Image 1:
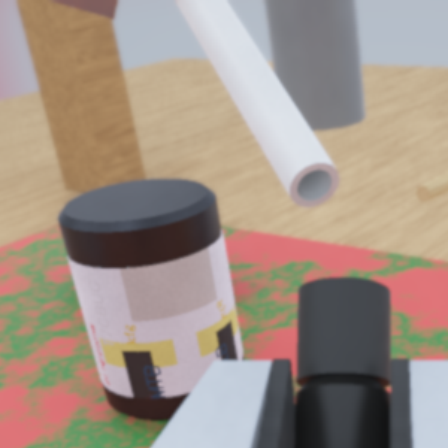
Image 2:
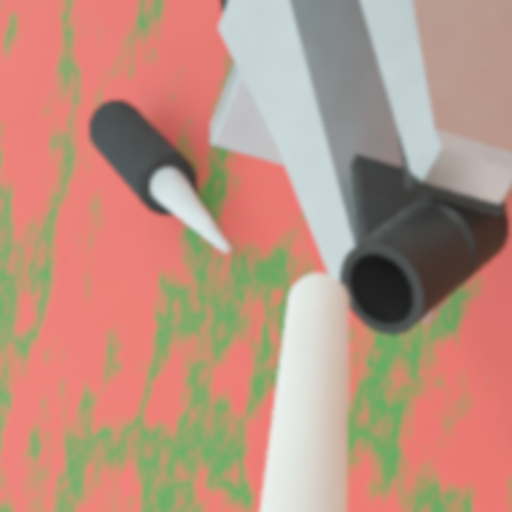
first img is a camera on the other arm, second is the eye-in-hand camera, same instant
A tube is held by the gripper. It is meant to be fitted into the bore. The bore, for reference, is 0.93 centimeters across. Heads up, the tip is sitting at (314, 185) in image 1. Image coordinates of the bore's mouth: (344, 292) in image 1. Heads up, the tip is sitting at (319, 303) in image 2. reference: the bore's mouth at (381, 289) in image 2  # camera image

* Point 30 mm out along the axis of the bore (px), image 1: (346, 80)
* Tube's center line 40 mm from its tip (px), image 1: (216, 26)
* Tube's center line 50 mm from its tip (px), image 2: (307, 471)
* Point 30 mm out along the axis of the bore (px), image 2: (240, 402)
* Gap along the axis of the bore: 14 mm
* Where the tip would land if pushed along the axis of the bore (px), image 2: (381, 256)
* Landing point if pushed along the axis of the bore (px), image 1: (312, 287)

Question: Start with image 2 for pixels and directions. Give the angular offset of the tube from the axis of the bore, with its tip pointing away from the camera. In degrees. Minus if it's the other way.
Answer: 32

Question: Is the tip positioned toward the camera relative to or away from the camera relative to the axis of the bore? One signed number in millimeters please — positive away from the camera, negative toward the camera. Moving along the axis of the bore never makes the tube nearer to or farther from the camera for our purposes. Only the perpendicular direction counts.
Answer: -3

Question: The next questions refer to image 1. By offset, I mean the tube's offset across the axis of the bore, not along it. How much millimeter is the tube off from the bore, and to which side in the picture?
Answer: 4 mm to the left

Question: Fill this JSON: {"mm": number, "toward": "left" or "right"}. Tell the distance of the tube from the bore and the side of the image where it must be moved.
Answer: {"mm": 4, "toward": "right"}
